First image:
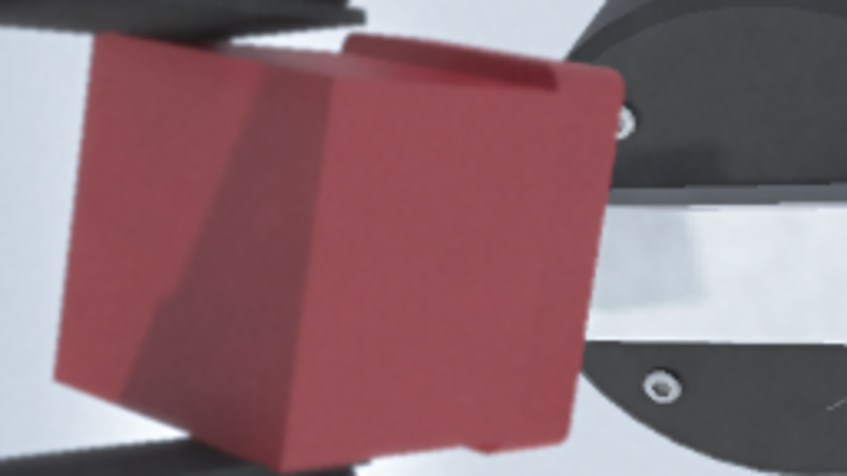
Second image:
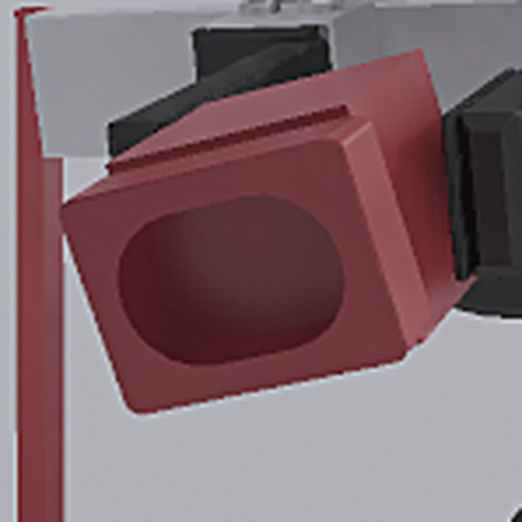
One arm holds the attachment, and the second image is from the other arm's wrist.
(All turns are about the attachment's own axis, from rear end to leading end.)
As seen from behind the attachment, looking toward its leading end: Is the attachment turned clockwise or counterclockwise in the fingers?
Clockwise
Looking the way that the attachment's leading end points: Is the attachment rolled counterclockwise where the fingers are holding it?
No
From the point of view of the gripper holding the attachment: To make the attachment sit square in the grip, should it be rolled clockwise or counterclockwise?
Counterclockwise
